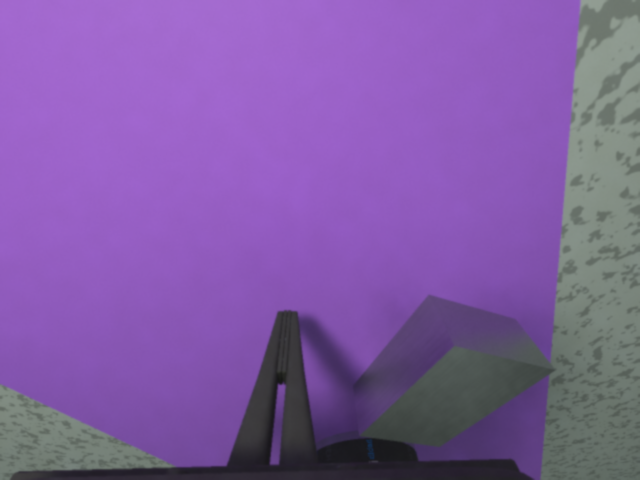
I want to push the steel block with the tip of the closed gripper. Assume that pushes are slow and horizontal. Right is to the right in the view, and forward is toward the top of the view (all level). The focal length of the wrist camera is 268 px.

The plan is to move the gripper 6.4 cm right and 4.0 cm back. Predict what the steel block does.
It slides along with almost no turn.

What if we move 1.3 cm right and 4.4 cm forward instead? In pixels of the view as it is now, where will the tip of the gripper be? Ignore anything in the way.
[320, 224]
